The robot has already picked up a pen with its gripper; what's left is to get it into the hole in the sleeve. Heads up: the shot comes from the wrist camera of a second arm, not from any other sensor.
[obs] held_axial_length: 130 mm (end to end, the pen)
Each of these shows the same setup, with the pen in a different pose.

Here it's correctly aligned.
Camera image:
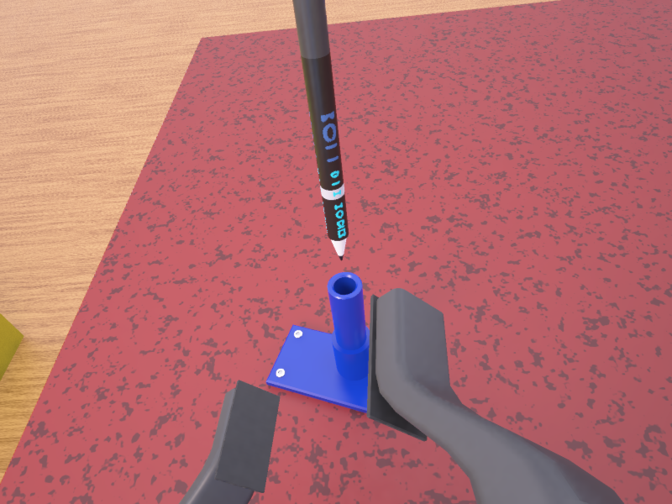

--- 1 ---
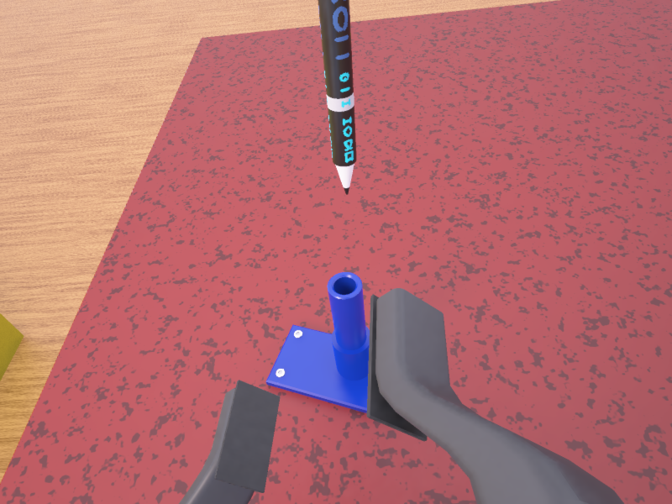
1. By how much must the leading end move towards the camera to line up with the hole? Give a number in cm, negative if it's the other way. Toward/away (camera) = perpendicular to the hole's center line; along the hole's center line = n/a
0.29
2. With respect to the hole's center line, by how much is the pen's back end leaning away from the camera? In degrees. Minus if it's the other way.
0
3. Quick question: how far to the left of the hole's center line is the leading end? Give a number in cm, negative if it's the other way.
-0.43
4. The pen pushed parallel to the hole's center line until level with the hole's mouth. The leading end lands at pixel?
[355, 277]
